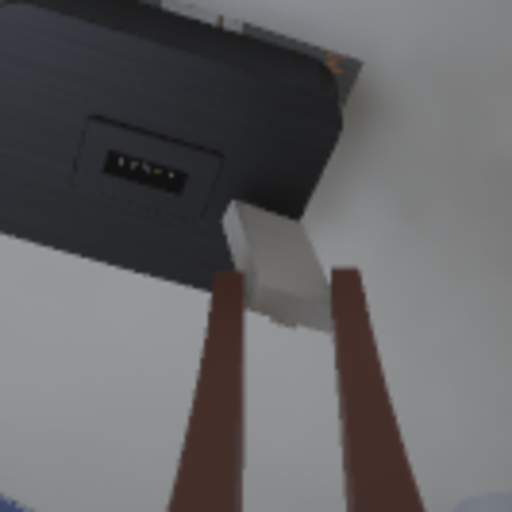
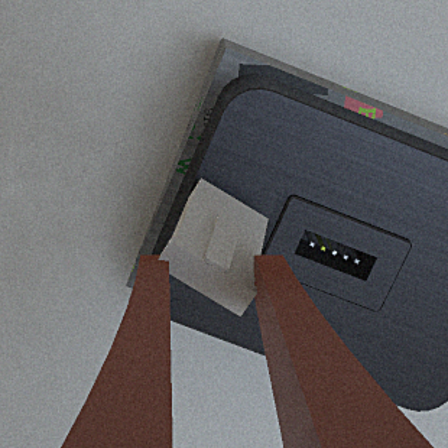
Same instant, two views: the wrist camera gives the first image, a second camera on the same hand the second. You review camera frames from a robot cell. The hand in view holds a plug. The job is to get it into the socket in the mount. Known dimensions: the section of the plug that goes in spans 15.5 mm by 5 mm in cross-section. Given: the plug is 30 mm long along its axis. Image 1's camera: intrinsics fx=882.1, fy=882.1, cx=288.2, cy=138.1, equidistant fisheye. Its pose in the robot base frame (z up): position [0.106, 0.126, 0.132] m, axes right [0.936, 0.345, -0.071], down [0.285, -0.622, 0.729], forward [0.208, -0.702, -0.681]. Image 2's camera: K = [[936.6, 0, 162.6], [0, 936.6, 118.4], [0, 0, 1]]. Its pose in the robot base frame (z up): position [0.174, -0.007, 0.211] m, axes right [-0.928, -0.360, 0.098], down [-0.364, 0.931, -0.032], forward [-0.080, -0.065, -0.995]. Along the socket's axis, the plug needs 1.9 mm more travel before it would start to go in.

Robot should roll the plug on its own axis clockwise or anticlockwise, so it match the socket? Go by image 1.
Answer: anticlockwise

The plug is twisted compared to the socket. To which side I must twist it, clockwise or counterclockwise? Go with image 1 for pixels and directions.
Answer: Counterclockwise

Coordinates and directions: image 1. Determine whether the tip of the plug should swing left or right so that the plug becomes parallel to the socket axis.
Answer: right

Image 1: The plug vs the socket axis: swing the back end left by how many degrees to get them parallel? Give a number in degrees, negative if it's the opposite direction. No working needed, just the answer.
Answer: 10

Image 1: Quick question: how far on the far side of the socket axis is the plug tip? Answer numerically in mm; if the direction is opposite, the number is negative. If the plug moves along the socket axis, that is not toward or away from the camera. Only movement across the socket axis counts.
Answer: 8

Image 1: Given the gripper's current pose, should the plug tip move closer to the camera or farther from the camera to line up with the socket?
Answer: closer

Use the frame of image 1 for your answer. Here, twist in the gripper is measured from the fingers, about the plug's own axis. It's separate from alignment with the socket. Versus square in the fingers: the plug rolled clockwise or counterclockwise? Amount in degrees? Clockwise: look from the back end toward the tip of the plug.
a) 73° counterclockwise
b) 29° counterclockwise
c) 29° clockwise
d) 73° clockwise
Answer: c

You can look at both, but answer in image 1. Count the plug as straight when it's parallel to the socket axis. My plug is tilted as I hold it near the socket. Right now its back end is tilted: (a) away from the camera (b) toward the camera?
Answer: b

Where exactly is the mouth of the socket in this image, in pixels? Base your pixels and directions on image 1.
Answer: (145, 173)

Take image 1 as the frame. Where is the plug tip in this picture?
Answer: (262, 220)

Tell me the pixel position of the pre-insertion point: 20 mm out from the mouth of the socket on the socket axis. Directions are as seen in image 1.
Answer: (133, 236)

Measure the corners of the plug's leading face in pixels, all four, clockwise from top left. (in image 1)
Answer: (232, 198), (301, 222), (290, 242), (221, 219)

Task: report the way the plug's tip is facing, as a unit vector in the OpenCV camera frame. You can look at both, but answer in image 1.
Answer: [-0.21, -0.42, 0.88]

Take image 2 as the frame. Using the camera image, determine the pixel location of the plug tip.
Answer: (228, 207)

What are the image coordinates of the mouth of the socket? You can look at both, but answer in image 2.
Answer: (335, 255)

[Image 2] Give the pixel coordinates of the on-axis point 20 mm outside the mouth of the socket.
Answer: (354, 296)

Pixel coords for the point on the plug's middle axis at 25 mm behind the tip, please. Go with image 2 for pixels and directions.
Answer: (209, 265)

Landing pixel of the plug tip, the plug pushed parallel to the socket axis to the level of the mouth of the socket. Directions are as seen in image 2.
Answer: (228, 204)

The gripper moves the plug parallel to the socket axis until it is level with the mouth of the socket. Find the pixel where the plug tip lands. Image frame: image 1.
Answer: (261, 215)

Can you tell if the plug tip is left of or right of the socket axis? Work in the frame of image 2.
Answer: left

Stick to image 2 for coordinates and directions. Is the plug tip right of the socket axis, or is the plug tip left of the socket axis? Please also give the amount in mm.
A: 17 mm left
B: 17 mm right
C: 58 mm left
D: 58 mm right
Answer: A
